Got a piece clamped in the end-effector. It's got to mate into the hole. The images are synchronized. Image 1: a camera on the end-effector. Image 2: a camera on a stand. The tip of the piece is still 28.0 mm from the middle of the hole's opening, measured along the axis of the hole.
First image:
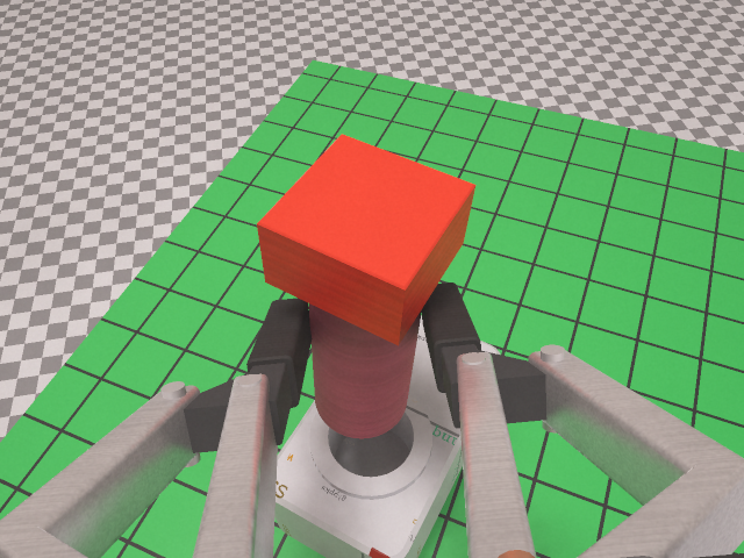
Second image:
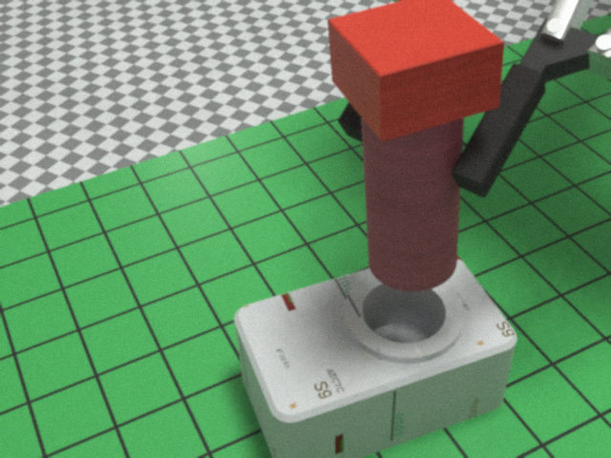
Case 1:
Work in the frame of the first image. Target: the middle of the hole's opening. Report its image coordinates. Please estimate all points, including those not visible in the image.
(370,435)

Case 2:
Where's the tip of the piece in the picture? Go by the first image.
(361,395)

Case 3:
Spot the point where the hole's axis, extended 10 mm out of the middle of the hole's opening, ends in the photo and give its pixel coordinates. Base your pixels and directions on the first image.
(370,422)

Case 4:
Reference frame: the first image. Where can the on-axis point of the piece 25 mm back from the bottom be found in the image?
(363,353)

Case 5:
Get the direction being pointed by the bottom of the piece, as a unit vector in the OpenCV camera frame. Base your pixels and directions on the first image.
[-0.03, 0.63, 0.77]

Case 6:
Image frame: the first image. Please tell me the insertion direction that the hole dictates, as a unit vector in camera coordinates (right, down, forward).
[0.03, 0.62, 0.78]

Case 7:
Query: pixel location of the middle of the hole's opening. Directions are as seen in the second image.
(403,310)

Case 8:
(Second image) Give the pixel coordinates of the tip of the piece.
(412,260)

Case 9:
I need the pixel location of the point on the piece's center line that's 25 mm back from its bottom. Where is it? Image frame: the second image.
(412,203)

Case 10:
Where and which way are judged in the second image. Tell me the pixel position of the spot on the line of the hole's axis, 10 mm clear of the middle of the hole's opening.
(405,291)

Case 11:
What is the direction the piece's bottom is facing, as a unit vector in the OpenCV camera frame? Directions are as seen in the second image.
[0.09, 0.75, 0.65]

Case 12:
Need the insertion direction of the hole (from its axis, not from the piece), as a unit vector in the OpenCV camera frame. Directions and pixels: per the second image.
[0.03, 0.73, 0.68]

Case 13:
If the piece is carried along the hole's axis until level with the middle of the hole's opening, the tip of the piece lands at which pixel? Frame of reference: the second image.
(408,314)

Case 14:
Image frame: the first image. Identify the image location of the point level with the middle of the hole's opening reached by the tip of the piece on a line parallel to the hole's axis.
(364,433)

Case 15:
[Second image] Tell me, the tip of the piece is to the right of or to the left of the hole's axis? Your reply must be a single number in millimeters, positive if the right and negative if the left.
+1.7

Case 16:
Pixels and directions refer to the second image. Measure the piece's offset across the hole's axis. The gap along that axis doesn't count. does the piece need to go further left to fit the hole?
yes

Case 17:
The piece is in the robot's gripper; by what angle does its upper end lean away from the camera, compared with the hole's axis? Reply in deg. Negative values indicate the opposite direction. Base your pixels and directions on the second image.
+1

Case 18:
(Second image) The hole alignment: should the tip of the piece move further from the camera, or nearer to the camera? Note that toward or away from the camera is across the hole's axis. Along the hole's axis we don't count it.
Further

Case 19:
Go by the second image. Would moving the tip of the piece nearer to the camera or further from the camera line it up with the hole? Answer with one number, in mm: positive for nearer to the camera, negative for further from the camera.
-1.8

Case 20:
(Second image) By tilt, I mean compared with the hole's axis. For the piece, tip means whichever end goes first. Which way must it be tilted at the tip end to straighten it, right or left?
left

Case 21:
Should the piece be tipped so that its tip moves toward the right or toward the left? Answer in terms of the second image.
Its tip should move toward the left.
